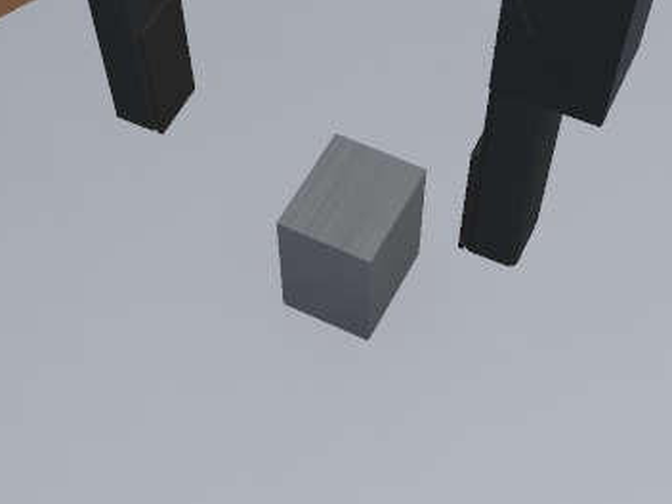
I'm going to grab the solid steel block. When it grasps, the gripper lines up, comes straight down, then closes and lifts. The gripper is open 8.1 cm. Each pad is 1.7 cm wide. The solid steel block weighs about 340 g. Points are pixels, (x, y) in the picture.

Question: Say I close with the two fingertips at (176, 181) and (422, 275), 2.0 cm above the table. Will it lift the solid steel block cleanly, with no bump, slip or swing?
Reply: Yes
